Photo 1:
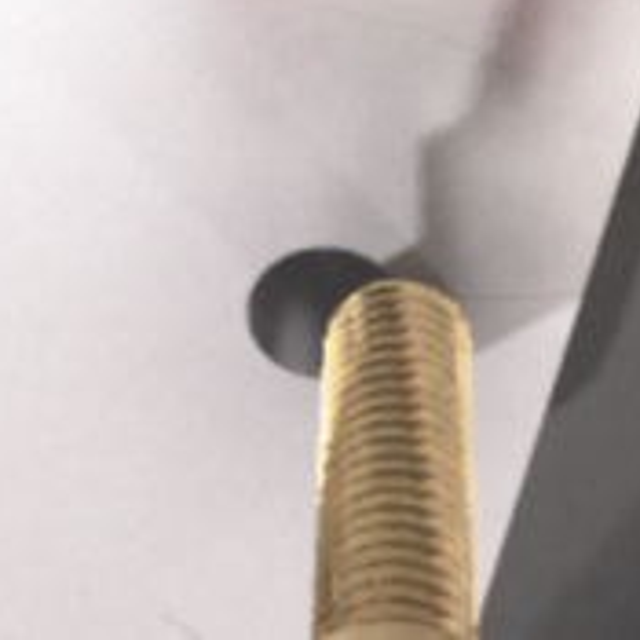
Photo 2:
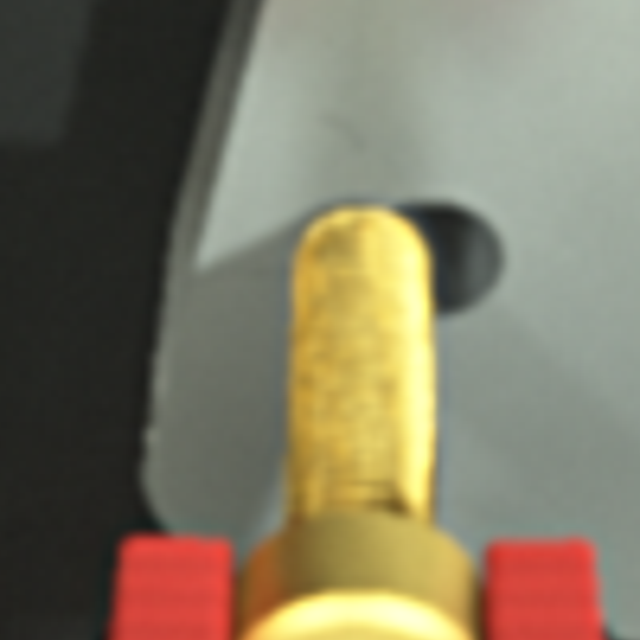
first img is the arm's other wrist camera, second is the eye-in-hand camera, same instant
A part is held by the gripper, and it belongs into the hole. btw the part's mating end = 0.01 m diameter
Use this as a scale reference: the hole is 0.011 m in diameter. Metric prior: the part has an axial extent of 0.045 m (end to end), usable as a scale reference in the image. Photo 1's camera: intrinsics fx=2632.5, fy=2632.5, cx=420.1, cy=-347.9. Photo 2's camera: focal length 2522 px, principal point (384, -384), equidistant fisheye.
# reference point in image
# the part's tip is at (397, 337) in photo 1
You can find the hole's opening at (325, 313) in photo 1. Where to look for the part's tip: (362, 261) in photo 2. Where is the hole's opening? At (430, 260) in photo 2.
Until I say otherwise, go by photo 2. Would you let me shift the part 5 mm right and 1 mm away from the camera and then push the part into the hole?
Yes. It's already straight, so go ahead.
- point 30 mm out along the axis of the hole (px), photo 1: (309, 618)
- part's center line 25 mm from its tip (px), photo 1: (394, 589)
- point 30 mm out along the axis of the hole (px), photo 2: (436, 529)
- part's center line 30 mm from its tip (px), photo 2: (359, 532)
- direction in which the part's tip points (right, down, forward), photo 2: [0.00, -0.37, 0.93]
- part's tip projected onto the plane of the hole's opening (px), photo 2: (362, 250)
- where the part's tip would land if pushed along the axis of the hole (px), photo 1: (397, 324)
